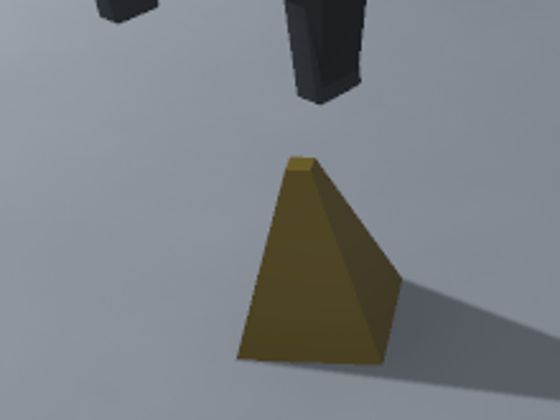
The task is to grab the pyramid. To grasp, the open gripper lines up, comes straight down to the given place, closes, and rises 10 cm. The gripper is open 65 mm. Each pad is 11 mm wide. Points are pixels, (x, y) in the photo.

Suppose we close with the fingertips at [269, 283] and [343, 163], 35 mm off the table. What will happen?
It's held firmly, and lifts cleanly.
